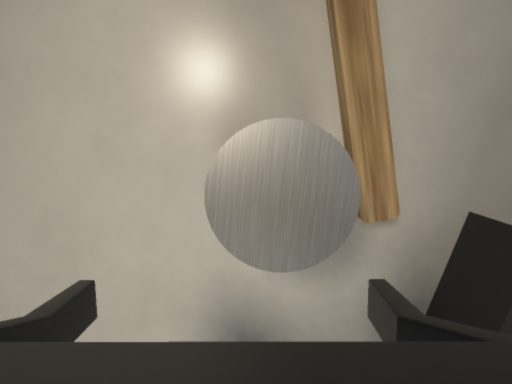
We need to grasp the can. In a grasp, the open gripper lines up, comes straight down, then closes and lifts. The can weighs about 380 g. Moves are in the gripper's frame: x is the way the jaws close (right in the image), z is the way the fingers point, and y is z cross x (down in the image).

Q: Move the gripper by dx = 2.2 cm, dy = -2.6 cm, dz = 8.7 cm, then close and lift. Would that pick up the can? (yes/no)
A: yes

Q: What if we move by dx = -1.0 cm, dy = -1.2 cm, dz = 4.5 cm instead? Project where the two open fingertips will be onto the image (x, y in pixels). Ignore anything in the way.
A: (116, 230) and (315, 229)

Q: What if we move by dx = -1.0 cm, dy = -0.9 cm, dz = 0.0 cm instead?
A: (63, 271) and (336, 270)

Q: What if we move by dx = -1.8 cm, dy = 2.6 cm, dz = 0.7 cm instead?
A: (58, 361) and (306, 361)

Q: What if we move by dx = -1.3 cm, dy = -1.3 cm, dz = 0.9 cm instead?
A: (67, 251) and (322, 250)
